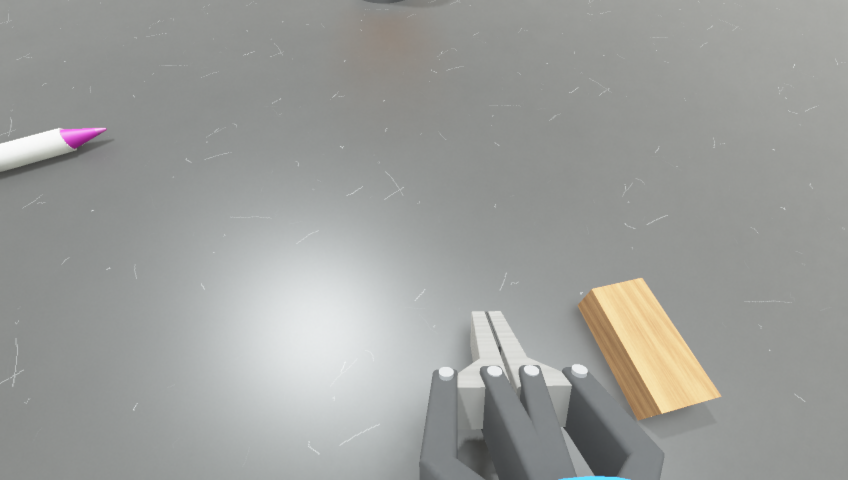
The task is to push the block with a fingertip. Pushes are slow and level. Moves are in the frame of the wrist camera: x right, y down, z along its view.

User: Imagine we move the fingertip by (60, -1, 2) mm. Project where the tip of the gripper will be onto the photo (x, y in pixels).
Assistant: (622, 324)

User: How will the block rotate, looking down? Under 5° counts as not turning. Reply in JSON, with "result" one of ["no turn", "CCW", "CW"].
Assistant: {"result": "CW"}
